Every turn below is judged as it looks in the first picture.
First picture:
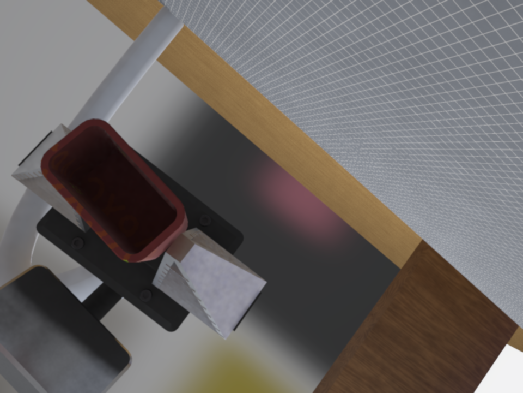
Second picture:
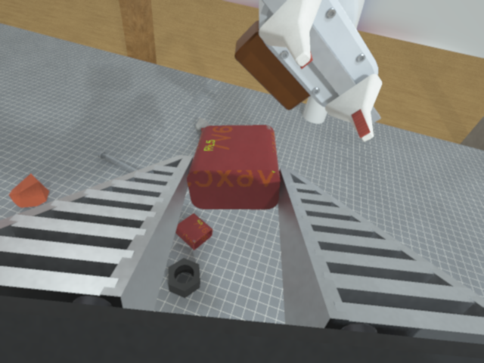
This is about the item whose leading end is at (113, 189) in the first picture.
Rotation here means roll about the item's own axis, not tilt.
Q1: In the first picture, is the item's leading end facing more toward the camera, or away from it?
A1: toward
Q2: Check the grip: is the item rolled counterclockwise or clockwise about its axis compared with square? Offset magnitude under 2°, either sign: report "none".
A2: clockwise
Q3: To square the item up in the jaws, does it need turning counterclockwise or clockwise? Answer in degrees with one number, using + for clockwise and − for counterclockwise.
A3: -9
